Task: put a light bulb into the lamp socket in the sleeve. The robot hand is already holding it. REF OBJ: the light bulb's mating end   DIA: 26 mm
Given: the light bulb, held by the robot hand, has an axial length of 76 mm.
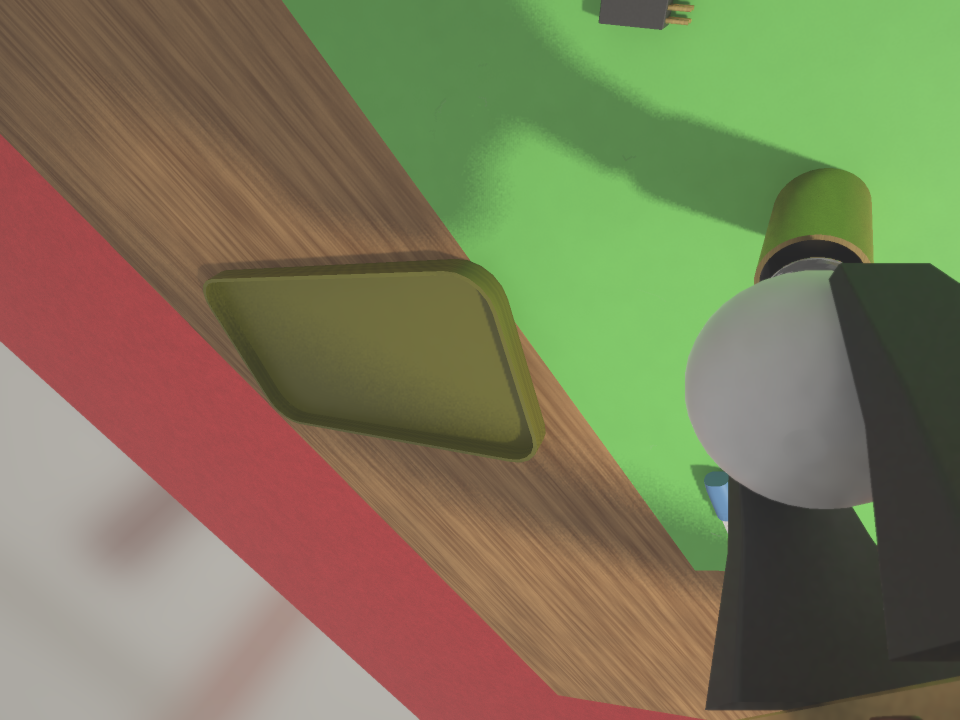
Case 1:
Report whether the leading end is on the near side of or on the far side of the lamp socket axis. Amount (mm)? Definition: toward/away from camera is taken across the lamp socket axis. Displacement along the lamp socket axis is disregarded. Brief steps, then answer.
Leading end at (812, 303), lamp socket at (810, 282)
Gap along the axis ≈ 12.7 mm
Pushed straight in, it lands at (815, 279)
Its miss has a component of 3.3 px to the near side
Scale that way ≈ 3.14 px/mm
Offset = 3.3 / 3.14 = 1.1 mm
So: 1.1 mm to the near side

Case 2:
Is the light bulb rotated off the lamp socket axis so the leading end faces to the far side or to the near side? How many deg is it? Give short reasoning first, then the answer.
Leading end at (812, 303)
50 mm back along its center line: (808, 379)
If it were straight, that would be at (797, 429)
The difference has a component of 45.7 px to the near side
At about 3.83 px/mm, that's 45.7 / 3.83 = 11.9 mm
Its tail end leans asin(11.9 / 50) = 14° that way, so its leading end points to the far side
So: 14° to the far side

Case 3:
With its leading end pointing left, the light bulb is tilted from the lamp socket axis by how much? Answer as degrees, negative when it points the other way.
1
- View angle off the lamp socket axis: 29°
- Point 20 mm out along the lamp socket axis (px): (806, 320)
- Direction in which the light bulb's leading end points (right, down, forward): [0.48, -0.38, 0.79]
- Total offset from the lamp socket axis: 1.4 mm
